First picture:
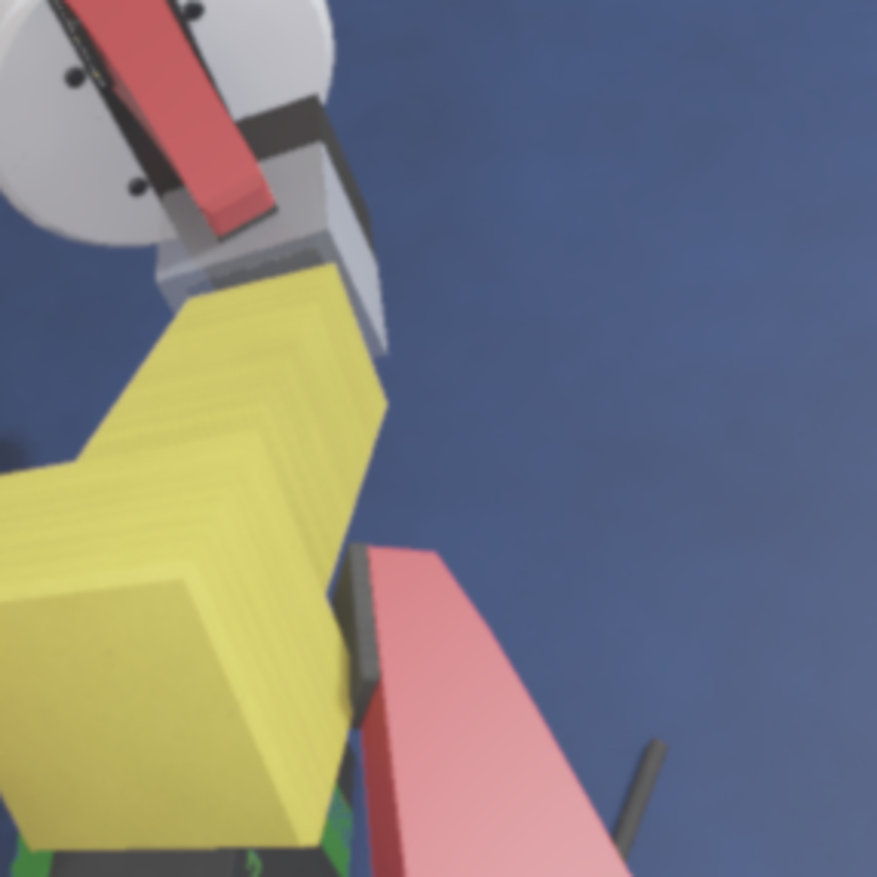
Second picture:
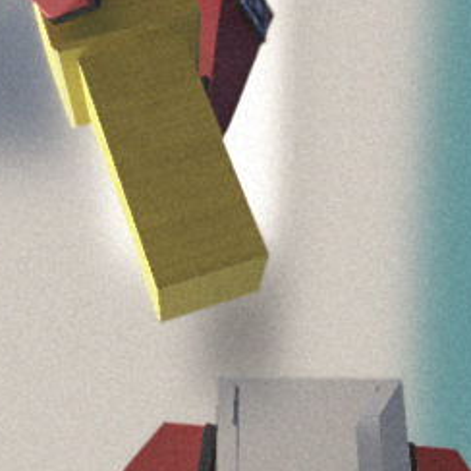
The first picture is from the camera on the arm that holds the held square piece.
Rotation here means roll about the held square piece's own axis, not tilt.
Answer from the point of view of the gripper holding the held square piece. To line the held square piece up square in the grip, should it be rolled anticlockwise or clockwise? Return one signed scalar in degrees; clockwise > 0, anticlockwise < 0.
28

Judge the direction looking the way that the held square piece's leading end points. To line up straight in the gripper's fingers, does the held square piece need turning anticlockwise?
No
